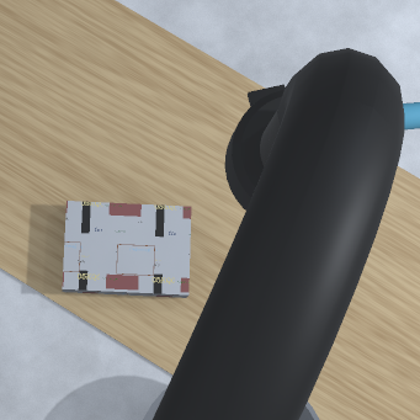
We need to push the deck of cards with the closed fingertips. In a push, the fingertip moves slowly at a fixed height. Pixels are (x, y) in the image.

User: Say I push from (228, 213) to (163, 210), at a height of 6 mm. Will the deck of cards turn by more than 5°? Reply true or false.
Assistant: true
